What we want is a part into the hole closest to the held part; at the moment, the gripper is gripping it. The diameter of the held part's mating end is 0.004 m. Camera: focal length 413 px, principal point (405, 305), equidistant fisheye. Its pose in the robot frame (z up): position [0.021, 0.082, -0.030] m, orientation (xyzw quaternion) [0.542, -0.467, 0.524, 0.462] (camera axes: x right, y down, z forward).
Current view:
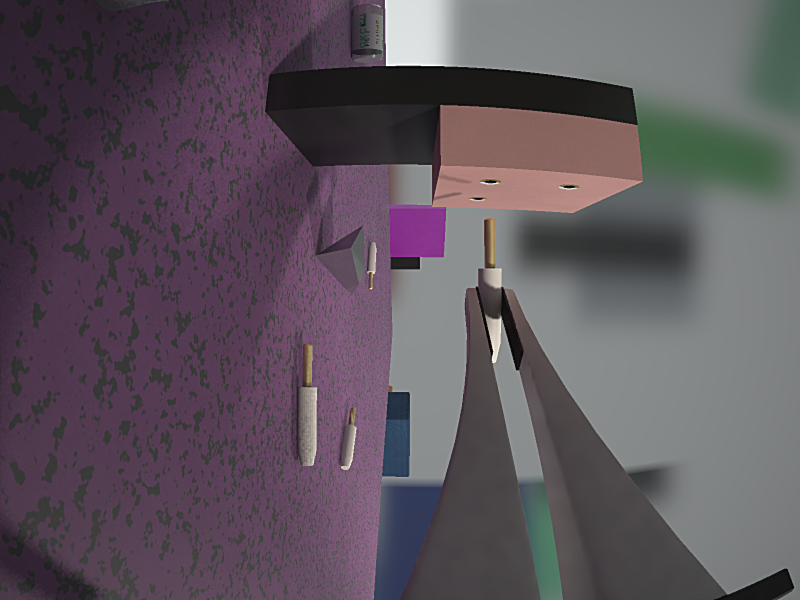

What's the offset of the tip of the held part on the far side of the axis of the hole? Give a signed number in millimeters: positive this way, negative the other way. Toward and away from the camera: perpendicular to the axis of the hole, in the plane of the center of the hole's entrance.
8.2
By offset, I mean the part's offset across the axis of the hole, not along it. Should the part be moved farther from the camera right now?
No
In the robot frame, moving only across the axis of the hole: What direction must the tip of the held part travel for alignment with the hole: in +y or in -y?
+y
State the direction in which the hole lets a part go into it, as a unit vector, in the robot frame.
[0.98, 0.18, 0.00]
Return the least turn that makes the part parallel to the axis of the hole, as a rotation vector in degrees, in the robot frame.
[0, -1, -1]
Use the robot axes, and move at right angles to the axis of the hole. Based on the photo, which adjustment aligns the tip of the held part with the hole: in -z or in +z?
-z
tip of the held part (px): (489, 218)
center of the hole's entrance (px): (490, 181)
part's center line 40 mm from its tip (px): (489, 330)
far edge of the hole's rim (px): (490, 183)
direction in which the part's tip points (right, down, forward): [0.00, -1.00, -0.07]
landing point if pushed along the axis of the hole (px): (489, 187)
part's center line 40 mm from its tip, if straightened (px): (488, 330)
